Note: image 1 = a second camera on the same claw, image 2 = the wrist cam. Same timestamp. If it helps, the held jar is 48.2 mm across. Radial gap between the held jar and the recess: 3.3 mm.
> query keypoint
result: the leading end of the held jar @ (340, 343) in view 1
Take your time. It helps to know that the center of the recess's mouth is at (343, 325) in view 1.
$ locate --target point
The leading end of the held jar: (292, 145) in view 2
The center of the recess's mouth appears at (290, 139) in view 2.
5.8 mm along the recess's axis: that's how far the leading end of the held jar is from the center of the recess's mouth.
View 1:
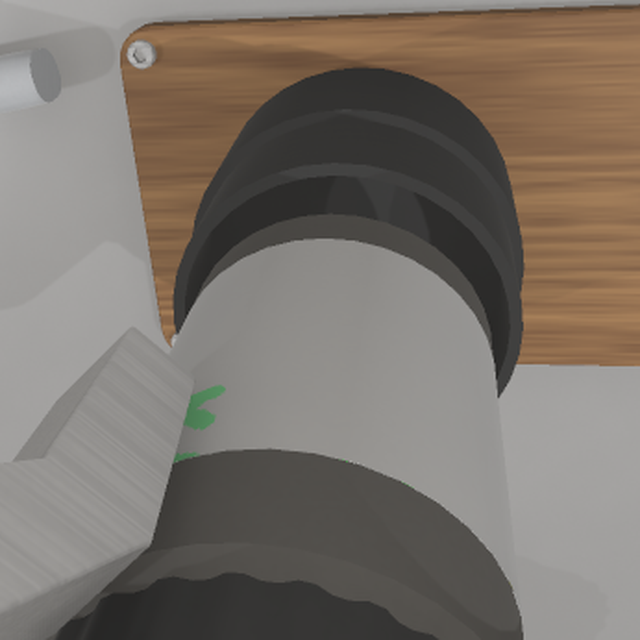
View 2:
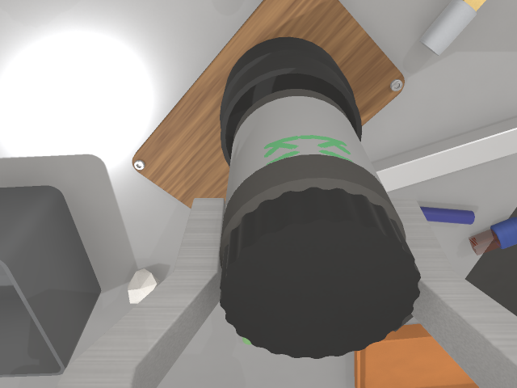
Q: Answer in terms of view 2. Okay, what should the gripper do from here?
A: It's lined up and straight, so guide it straight in.
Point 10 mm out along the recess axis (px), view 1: (337, 360)
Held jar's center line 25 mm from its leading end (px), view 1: (322, 446)
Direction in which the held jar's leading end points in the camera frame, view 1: [0.12, -0.40, 0.91]
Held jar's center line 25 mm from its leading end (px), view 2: (297, 177)
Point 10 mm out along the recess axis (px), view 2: (292, 150)
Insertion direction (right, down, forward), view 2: [0.00, -0.55, 0.84]
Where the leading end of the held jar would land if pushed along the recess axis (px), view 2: (291, 139)
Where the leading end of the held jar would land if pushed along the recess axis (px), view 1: (343, 324)
